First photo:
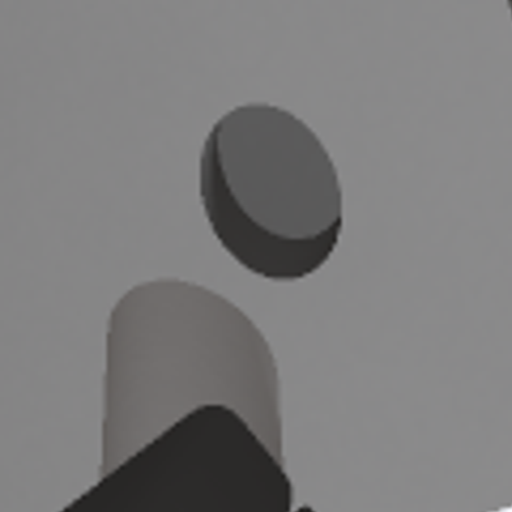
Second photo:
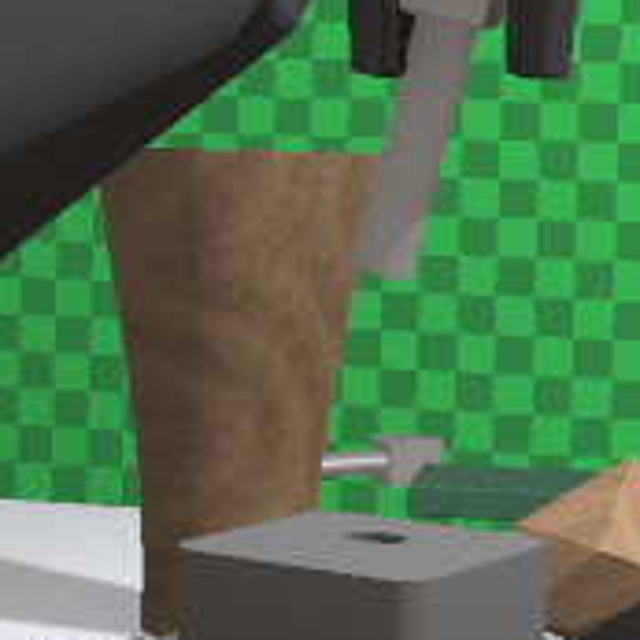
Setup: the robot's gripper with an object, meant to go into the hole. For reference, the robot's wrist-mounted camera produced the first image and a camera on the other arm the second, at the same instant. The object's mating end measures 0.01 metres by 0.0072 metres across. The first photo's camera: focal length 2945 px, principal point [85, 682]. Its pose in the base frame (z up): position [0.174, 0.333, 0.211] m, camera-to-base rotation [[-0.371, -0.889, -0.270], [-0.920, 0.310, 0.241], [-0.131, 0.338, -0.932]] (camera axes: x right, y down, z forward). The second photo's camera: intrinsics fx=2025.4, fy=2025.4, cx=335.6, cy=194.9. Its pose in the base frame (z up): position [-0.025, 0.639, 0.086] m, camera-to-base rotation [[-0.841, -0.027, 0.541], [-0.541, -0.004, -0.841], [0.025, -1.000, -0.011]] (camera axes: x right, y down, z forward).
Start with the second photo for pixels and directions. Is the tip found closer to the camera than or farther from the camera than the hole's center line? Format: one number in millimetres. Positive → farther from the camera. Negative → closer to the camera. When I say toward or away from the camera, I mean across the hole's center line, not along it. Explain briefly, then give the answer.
Tip at [380, 272], hole at [375, 537]
Gap along the axis ≈ 43.3 mm
Pushed straight in, it lands at [373, 538]
Its miss has a component of 0.7 px closer to the camera
Scale that way ≈ 1.1 px/mm
Offset = 0.7 / 1.1 = 0.6 mm
So: -0.6
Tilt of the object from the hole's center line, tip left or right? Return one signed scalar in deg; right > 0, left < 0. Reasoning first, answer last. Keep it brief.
Tip at [380, 272]
30 mm back along its center line: [427, 94]
If it were straight, that would be at [384, 87]
The difference has a component of 43.1 px right
At about 6.2 px/mm, that's 43.1 / 6.2 = 7.0 mm
Its tail end leans asin(7.0 / 30) = 13° that way, so its tip points left
So: -13
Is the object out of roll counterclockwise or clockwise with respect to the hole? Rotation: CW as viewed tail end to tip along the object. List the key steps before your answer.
Across its tip, its midline runs from [351, 263] to [408, 281]
Matched to the hole, that would run from [355, 262] to [405, 282]
So it's rolled about 18° counterclockwise
So: counterclockwise
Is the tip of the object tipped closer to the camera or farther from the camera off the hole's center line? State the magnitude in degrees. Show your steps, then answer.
If it were straight, the object would be seen about 87° from end-on
It's seen about 79° from end-on
Its tail end leans 87 - 79 = 8° closer to the camera, so its tip points farther from the camera
So: farther, 8°
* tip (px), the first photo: [193, 358]
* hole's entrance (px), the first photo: [270, 192]
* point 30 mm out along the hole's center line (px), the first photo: [230, 295]
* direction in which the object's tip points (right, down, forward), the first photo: [0.03, -0.57, 0.82]
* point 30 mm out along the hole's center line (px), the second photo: [380, 353]
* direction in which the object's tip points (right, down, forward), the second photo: [-0.25, 0.95, 0.16]
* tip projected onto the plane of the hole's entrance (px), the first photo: [259, 197]
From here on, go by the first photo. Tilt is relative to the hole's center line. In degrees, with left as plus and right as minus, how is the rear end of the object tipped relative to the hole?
-6°
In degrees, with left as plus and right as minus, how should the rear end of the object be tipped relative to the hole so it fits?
+6°
